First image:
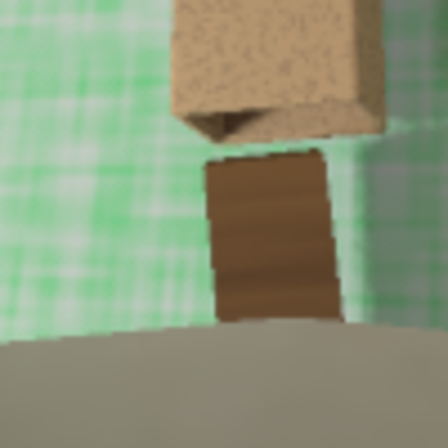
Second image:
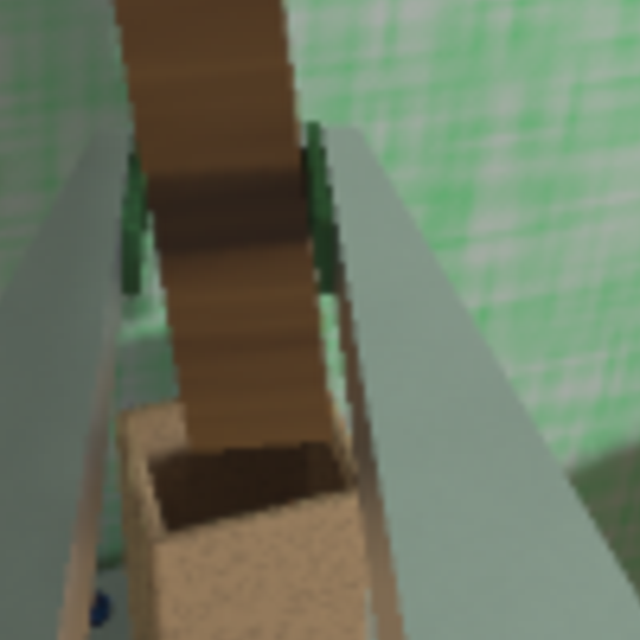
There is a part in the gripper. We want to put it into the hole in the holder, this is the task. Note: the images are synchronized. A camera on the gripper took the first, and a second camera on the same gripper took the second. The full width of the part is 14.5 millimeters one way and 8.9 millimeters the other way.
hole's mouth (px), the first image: (282, 124)
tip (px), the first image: (263, 158)
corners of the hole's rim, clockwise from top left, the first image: (189, 117), (347, 103), (369, 131), (224, 142)
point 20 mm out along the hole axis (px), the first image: (284, 289)
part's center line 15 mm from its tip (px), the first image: (276, 282)
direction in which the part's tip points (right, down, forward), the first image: [-0.11, -0.96, 0.24]
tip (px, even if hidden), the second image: (261, 418)
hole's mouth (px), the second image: (239, 451)
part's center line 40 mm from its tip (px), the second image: (216, 101)
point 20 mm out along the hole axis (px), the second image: (236, 311)
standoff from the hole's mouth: 0.0042 m
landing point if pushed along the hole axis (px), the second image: (261, 446)
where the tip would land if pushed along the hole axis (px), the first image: (263, 125)
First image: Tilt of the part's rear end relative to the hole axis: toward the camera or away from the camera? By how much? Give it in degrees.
away, 3°
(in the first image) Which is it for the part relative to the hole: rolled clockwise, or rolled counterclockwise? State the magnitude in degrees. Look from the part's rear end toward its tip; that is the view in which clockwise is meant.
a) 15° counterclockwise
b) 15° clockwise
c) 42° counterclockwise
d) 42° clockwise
b
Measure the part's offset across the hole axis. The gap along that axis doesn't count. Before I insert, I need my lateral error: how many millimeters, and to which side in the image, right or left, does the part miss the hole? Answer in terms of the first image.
2.3 mm, left
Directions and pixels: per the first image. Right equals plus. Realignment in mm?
2.3 mm
